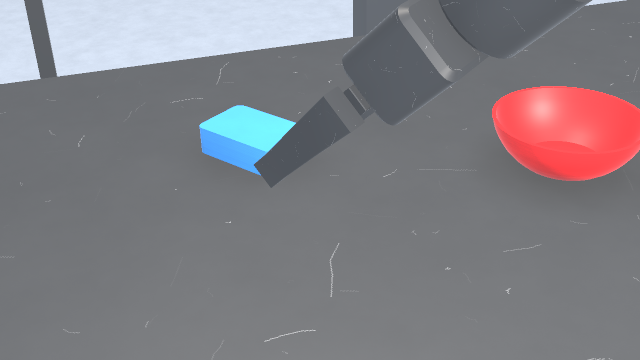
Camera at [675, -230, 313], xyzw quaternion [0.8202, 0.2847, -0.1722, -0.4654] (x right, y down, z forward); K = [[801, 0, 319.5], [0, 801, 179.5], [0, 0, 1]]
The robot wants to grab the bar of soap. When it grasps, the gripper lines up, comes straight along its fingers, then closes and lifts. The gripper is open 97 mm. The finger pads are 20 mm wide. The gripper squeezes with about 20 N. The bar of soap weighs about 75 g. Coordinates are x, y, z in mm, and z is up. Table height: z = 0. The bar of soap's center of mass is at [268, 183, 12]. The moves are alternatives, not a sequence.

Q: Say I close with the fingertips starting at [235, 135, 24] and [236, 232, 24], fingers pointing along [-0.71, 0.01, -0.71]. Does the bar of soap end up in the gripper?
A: Yes.

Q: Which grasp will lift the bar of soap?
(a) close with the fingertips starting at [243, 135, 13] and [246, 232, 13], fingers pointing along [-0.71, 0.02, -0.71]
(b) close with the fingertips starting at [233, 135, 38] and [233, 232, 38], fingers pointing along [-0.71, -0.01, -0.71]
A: (a)

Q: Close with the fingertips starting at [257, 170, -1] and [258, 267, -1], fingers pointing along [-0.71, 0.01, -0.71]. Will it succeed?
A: No

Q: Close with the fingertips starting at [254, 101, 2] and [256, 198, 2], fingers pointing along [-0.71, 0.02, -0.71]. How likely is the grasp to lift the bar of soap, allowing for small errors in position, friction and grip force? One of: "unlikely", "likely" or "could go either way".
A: unlikely

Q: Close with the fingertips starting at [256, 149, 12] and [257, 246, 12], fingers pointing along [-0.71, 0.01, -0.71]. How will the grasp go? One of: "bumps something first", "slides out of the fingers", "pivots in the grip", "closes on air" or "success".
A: success

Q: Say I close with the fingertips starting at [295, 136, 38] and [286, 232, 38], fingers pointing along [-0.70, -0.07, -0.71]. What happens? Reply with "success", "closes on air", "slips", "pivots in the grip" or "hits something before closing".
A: closes on air

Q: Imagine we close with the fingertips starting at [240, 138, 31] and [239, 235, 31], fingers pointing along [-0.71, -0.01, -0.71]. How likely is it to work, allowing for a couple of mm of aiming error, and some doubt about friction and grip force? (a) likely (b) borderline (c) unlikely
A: b
